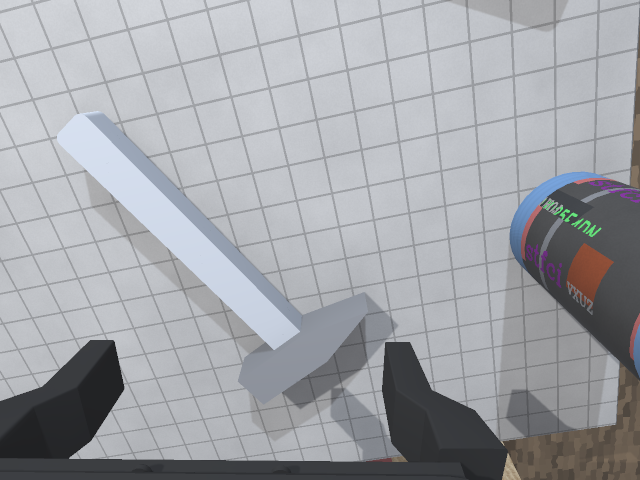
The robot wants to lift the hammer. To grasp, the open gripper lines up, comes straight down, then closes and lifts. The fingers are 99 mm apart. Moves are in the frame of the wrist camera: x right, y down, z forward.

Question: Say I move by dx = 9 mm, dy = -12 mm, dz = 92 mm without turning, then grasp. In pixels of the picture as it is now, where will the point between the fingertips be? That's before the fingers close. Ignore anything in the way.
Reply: (291, 299)

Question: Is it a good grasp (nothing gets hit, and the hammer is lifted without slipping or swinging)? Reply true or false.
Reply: true
